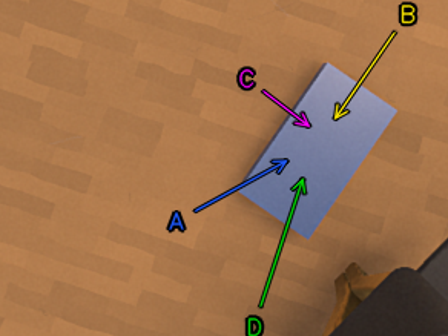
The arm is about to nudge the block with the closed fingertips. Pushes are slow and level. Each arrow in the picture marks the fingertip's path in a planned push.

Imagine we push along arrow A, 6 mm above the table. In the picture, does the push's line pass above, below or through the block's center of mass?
Through it

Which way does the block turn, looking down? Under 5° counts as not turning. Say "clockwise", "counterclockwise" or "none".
none
